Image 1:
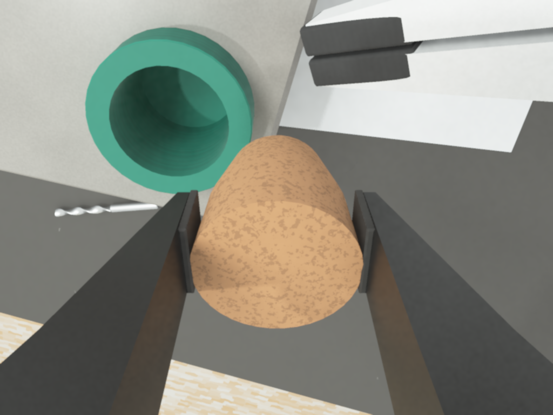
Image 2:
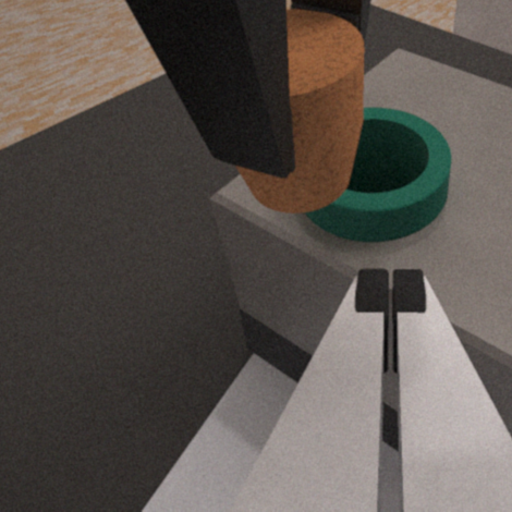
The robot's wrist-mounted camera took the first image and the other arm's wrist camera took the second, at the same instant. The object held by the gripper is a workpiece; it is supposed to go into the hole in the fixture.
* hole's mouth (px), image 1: (169, 125)
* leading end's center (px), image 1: (277, 177)
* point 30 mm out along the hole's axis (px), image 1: (143, 178)
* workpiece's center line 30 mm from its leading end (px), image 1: (276, 250)
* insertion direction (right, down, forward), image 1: [0.01, -0.56, 0.83]
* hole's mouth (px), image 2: (372, 153)
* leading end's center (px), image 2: (300, 177)
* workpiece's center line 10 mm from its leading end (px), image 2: (295, 146)
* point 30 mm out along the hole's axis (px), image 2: (371, 68)
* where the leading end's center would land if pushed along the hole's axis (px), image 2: (305, 218)
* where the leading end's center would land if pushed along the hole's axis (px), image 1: (277, 151)

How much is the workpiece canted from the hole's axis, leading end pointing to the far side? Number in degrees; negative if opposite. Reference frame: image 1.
-1

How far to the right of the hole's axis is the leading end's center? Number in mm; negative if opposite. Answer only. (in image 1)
+32.1

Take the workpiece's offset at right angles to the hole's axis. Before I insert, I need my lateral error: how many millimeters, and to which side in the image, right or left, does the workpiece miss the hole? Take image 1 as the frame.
32.1 mm, right
